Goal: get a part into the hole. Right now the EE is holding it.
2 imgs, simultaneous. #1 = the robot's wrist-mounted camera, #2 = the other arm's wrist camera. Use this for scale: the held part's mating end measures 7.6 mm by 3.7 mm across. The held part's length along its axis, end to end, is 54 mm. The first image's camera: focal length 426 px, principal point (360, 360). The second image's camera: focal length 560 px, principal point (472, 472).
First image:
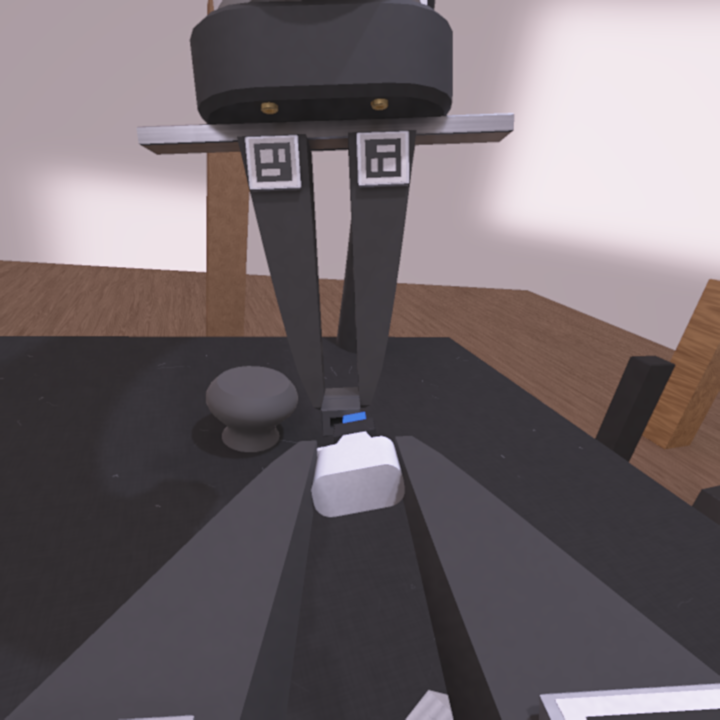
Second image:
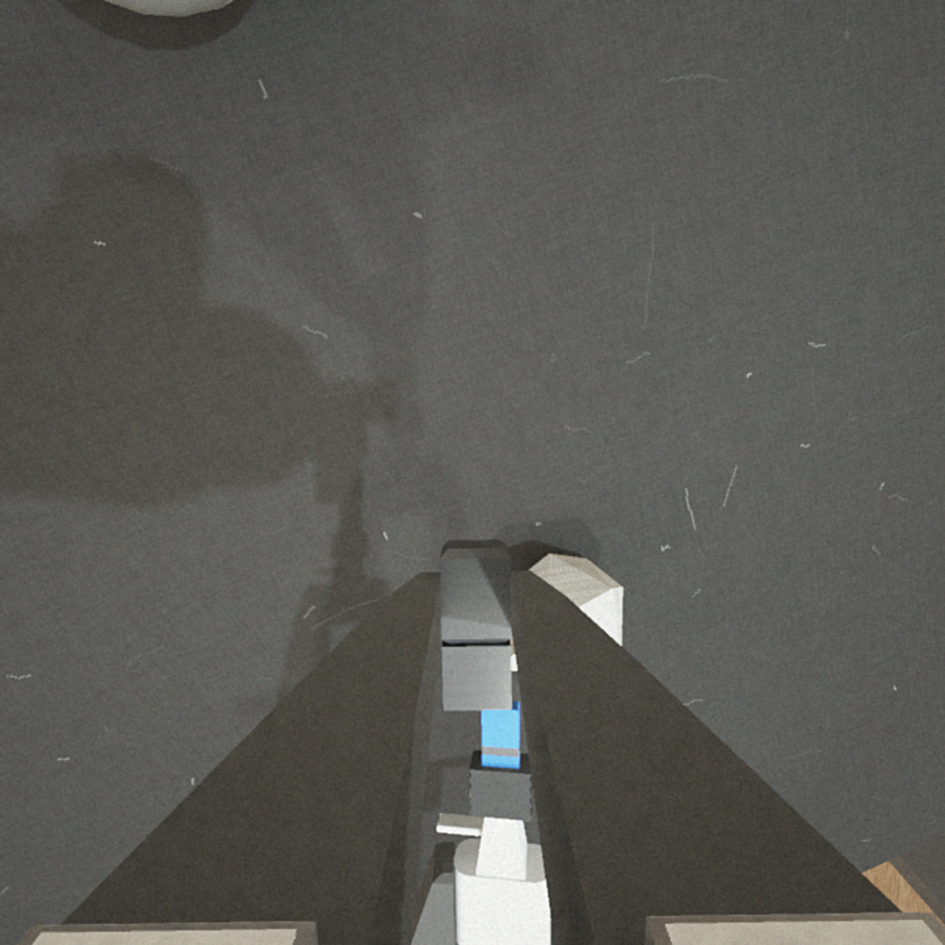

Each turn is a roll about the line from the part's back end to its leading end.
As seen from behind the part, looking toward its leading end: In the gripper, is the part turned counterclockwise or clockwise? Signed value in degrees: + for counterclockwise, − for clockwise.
8

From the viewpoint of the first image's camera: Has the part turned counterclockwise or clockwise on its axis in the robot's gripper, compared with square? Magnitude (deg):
8° counterclockwise

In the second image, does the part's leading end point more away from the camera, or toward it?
toward

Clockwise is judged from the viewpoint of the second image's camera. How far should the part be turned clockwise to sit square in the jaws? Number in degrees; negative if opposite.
-8

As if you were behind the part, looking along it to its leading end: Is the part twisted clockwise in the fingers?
no
